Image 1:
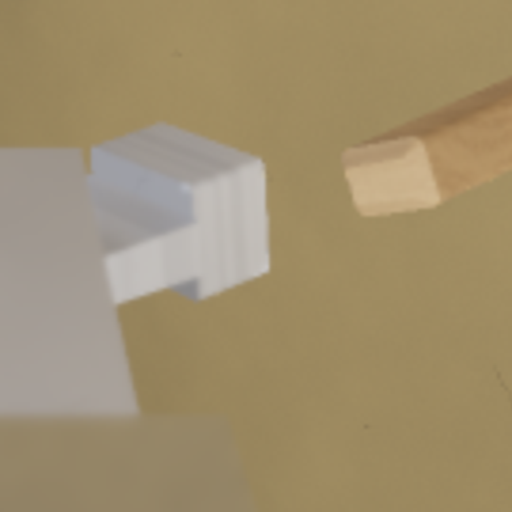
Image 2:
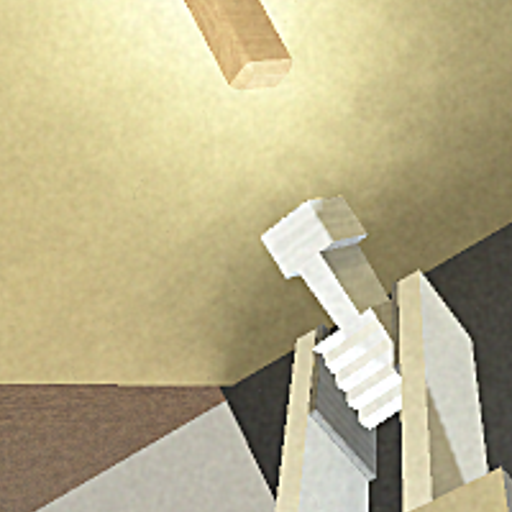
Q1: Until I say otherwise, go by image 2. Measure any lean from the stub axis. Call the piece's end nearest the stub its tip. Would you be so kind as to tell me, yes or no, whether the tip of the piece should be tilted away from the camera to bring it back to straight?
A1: Yes
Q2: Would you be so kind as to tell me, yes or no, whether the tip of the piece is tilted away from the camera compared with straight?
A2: No
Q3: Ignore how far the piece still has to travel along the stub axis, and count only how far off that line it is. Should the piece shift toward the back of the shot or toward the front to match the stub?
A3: Toward the front
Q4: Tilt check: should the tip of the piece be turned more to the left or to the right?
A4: right
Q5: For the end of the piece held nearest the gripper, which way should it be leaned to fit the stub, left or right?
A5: left
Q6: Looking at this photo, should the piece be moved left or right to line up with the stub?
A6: It should be moved right.
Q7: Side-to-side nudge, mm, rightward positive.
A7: 5.7 mm
